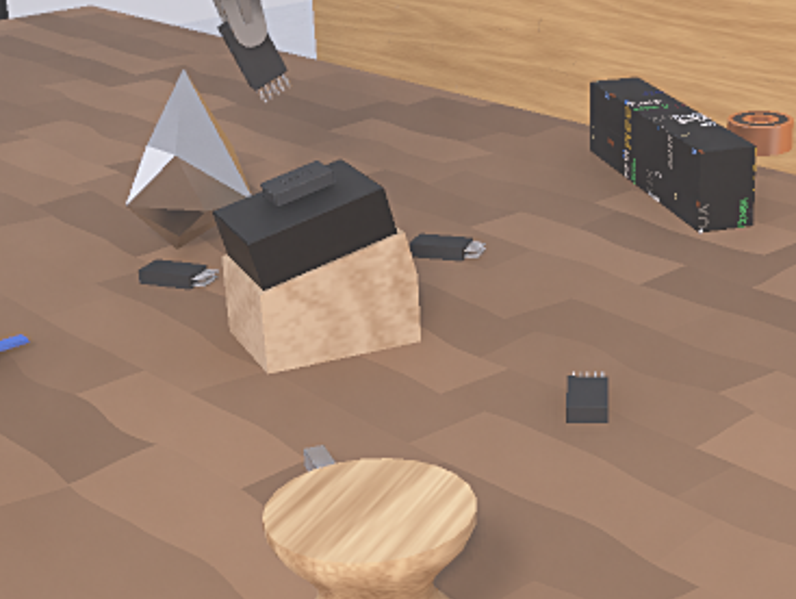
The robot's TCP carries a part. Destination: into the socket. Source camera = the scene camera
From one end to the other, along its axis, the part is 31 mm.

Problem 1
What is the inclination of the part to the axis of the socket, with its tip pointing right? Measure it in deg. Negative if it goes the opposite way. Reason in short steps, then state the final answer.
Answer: Tip at x=276, y=93
10 mm back along its center line: x=264, y=69
If it were straight, that would be at x=268, y=66
The difference has a component of 4.8 px left
At about 2.86 px/mm, that's 4.8 / 2.86 = 1.7 mm
Its back end leans asin(1.7 / 10) = 10° that way, so its tip points right
Answer: 10
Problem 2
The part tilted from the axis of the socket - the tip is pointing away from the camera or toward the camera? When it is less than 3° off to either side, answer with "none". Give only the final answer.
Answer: Away
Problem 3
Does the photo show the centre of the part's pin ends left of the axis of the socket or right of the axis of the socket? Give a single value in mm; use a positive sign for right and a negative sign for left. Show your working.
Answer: Tip at x=276, y=93, socket at x=295, y=176
Gap along the axis ≈ 31.5 mm
Pushed straight in, it lands at x=303, y=173
Its miss has a component of 7.9 px right
Scale that way ≈ 2.75 px/mm
Offset = 7.9 / 2.75 = 2.9 mm
Answer: 2.9
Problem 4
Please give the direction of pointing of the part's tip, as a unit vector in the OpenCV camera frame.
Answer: [0.36, 0.72, 0.59]
